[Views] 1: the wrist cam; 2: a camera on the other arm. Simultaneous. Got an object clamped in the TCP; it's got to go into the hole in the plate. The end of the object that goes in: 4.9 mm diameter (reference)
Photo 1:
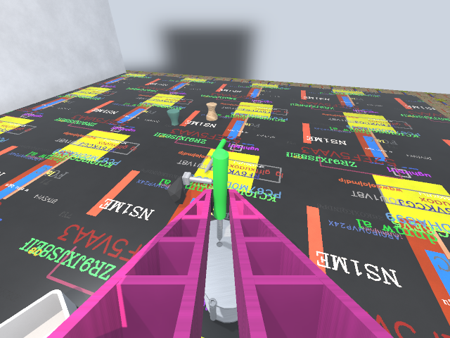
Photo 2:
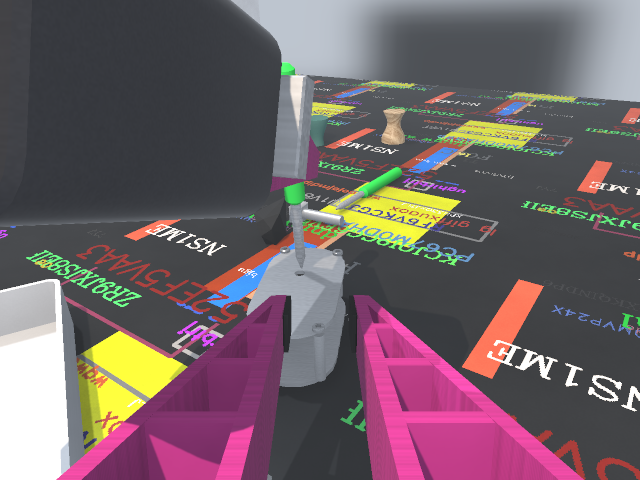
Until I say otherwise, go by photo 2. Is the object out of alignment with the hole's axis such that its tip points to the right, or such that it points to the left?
right
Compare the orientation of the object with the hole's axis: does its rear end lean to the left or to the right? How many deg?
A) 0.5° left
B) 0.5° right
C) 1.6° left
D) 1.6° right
C
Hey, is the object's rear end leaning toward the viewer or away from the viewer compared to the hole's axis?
toward
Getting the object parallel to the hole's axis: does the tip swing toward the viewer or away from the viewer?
toward
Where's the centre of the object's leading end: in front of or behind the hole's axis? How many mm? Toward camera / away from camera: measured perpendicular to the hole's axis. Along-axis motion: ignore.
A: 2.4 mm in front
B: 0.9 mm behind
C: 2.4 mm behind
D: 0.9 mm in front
C
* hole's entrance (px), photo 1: (219, 244)
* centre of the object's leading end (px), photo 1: (219, 240)
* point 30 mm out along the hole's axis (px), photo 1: (219, 222)
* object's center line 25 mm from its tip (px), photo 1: (219, 225)
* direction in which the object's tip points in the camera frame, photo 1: [-0.01, 0.74, 0.67]
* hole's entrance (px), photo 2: (299, 273)
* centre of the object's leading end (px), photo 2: (301, 268)
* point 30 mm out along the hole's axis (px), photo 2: (296, 219)
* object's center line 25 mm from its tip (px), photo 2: (297, 226)
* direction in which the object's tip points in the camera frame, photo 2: [0.06, 0.84, 0.54]
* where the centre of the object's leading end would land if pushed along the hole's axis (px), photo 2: (301, 270)
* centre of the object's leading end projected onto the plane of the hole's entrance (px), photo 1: (219, 241)
